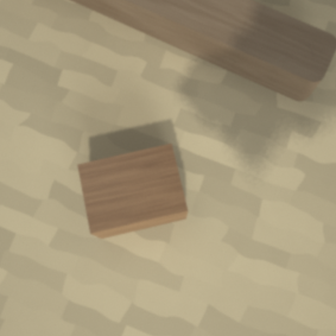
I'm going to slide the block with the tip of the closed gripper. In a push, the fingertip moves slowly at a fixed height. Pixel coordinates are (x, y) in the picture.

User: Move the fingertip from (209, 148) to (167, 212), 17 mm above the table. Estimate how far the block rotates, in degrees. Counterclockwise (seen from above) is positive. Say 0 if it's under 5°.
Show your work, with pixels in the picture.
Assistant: In the picture, it goes mostly down.
The center of mass is at (135, 193).
The push's line passes right of the center of mass.
Pushing down, right of the center of mass, turns it clockwise.
Answer: -34
